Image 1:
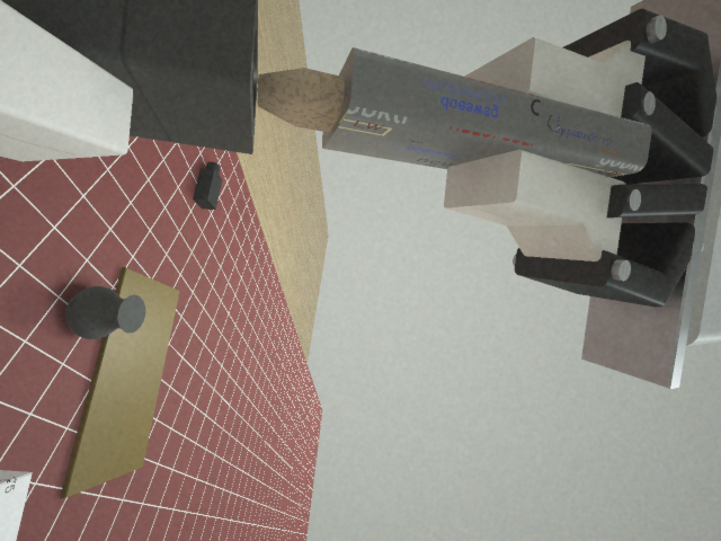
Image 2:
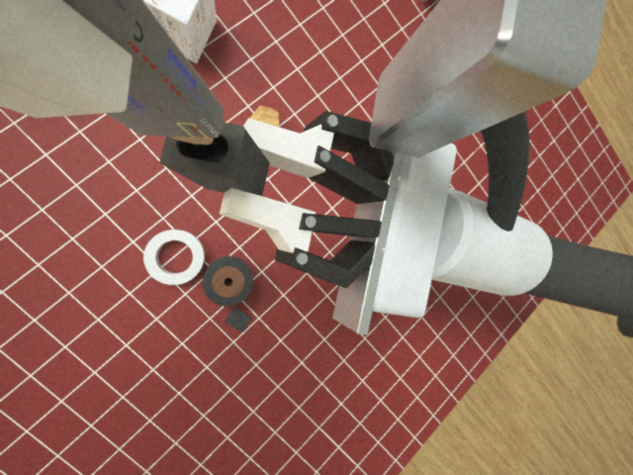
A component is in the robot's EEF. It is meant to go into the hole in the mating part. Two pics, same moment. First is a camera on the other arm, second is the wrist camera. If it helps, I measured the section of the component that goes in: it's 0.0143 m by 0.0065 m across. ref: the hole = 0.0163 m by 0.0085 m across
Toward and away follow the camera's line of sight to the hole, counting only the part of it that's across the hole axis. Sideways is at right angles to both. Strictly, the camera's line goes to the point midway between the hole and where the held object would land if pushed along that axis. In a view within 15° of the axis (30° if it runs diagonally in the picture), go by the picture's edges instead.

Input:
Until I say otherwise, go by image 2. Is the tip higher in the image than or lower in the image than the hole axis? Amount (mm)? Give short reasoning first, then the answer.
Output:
Tip at (201, 139), hole at (202, 145)
Gap along the axis ≈ 0.6 mm
Pushed straight in, it lands at (202, 139)
Its miss has a component of 4.7 px toward the top of the picture
Scale that way ≈ 3.17 px/mm
Offset = 4.7 / 3.17 = 1.5 mm
Final answer: higher, 1.5 mm
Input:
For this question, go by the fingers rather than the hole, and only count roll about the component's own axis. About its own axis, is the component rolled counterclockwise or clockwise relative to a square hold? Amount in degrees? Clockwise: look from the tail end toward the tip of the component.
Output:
0°
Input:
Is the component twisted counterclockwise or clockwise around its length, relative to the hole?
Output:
counterclockwise
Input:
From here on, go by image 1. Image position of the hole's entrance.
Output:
(255, 78)
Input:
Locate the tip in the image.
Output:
(258, 91)
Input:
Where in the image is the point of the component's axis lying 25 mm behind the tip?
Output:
(395, 119)
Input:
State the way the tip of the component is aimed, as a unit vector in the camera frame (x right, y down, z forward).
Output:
[-0.96, -0.06, -0.29]
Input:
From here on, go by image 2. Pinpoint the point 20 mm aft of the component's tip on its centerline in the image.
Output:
(164, 105)
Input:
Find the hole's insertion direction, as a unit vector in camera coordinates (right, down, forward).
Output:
[0.08, 0.08, 0.99]
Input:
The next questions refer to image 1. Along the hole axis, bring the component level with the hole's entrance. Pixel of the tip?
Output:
(254, 90)
